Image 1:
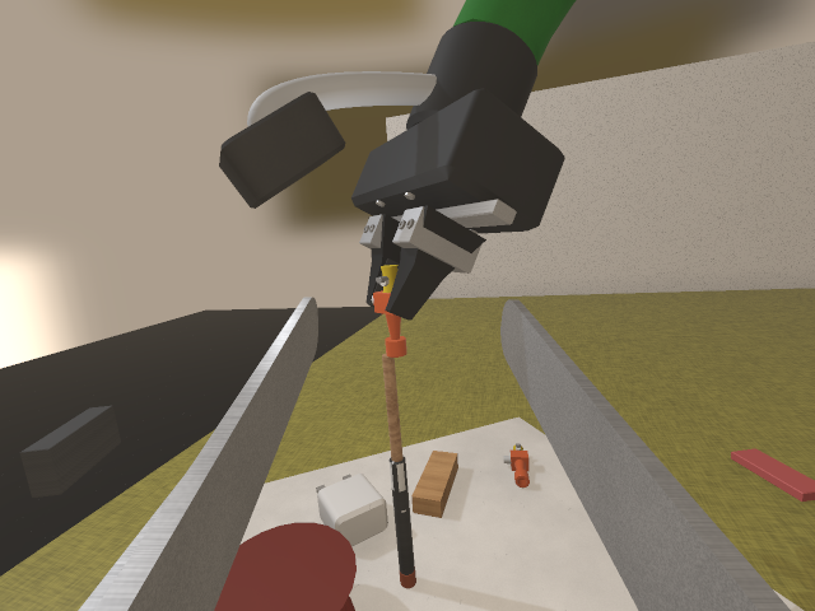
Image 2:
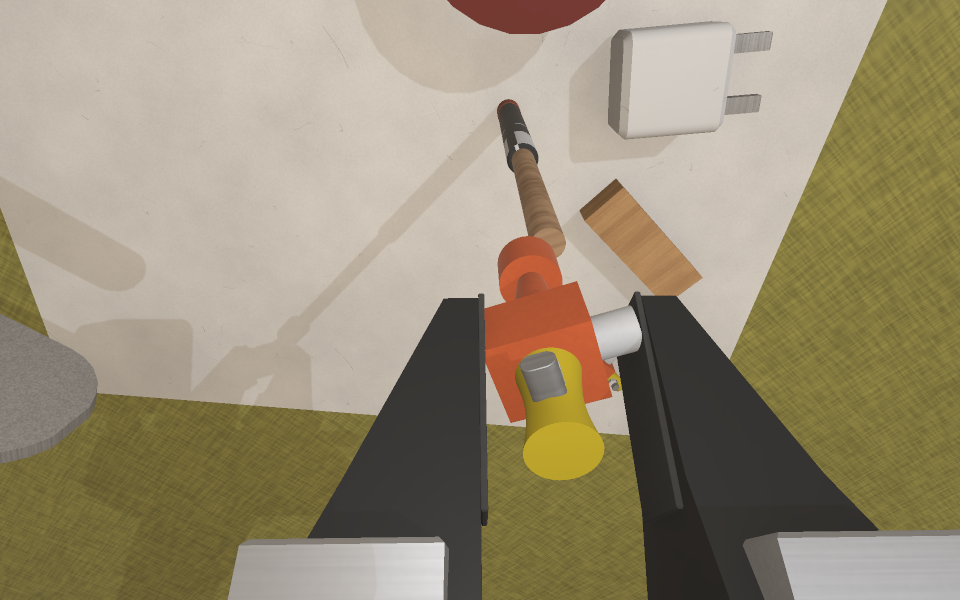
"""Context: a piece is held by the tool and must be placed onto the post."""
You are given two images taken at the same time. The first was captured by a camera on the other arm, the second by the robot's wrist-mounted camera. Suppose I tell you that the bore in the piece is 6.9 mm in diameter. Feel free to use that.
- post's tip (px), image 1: (387, 354)
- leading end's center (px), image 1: (396, 354)
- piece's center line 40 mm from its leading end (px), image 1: (390, 278)
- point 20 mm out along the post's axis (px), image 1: (384, 317)
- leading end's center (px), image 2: (526, 262)
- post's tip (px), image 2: (548, 244)
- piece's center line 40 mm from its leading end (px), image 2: (555, 411)
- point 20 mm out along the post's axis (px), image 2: (564, 298)
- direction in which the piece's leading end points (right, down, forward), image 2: [0.00, -0.50, 0.87]
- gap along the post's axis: 0.5 mm
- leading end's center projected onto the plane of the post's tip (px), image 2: (526, 261)
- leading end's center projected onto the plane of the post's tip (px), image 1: (396, 355)
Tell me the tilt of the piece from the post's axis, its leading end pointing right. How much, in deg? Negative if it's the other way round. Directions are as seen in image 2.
0
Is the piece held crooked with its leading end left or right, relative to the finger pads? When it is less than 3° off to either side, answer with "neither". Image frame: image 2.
neither
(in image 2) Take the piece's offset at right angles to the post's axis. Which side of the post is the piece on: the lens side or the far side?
the far side
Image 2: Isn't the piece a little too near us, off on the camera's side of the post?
No
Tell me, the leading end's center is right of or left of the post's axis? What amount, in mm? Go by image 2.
left, 4.6 mm
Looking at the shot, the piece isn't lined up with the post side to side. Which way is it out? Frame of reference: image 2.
Left
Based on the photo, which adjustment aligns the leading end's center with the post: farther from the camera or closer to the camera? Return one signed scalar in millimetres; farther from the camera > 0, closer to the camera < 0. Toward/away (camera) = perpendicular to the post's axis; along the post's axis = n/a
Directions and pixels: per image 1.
2.2
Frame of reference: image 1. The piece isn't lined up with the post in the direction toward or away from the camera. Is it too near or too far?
Too near
